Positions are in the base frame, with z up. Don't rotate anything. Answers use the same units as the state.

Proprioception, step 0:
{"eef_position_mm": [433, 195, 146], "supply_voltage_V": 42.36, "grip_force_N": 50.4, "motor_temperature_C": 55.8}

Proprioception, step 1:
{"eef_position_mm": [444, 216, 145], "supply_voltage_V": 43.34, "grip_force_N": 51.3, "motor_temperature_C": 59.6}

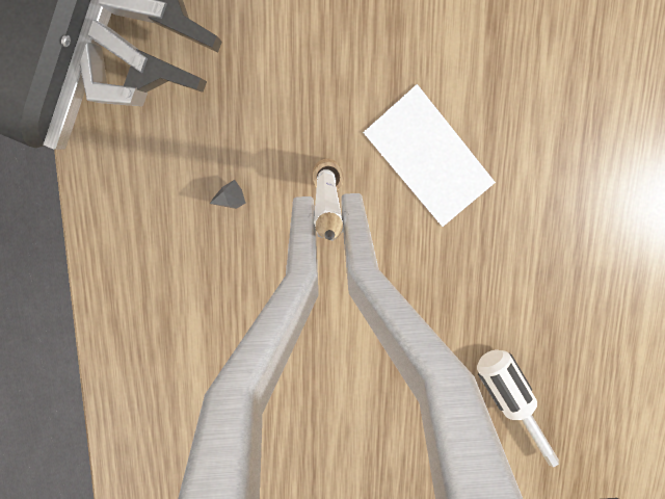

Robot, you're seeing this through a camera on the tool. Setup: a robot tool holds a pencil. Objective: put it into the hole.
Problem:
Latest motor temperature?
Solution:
59.6 C
